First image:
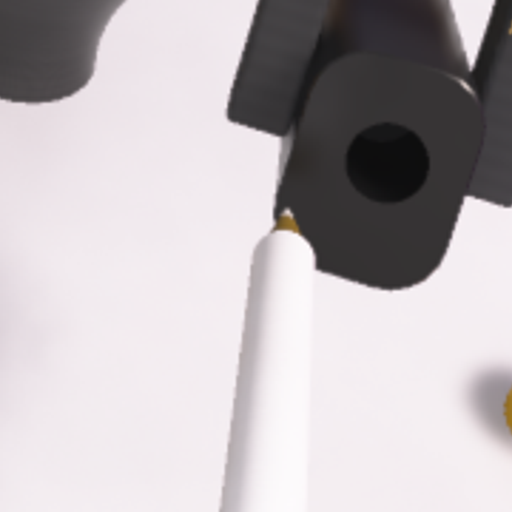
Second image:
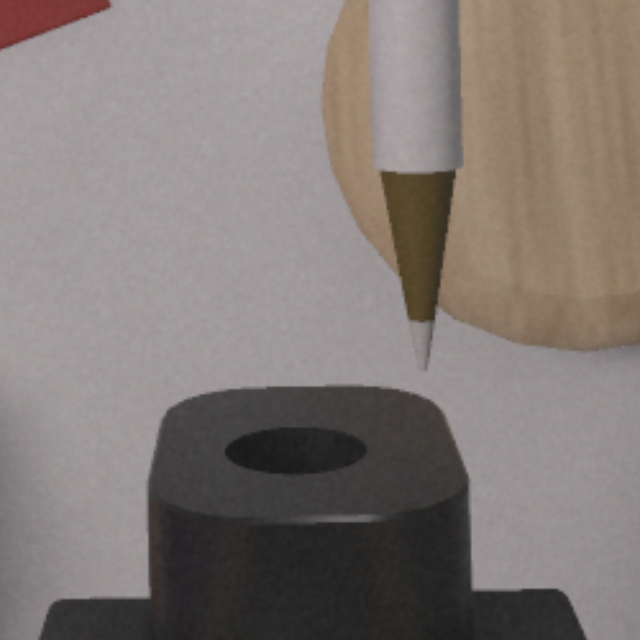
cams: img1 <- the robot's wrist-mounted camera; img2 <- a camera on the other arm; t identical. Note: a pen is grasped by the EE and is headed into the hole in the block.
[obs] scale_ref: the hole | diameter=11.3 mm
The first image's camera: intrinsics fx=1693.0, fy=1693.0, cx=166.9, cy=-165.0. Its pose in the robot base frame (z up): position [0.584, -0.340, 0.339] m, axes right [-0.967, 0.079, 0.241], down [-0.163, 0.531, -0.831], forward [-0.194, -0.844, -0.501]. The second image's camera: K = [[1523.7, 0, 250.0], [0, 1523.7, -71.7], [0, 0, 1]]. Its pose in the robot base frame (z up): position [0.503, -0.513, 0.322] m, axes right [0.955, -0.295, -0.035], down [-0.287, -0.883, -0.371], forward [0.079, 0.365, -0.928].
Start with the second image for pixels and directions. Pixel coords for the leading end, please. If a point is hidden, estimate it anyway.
[422, 369]
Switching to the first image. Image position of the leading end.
[287, 211]
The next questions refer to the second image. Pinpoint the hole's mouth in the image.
[296, 449]
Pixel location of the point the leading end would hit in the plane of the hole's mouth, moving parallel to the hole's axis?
[423, 410]
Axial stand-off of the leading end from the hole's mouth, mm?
3 mm
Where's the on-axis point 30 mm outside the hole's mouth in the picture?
[286, 71]
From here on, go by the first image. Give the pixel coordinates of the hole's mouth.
[387, 163]
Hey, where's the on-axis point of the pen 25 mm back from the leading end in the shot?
[281, 284]
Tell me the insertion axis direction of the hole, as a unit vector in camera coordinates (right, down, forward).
[0.10, -0.13, 0.99]
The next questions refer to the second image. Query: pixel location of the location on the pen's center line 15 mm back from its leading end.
[418, 193]
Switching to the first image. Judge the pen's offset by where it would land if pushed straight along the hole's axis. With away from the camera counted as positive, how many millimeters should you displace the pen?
-6 mm
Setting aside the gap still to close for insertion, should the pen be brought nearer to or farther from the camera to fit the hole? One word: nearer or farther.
nearer
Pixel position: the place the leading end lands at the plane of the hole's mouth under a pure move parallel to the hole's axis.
[287, 202]
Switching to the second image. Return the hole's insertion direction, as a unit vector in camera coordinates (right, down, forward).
[0.02, 1.00, -0.01]
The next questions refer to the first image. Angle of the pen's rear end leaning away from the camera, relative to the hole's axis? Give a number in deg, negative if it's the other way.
0
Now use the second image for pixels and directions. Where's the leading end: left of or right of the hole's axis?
Right
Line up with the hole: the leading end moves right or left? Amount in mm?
11 mm left
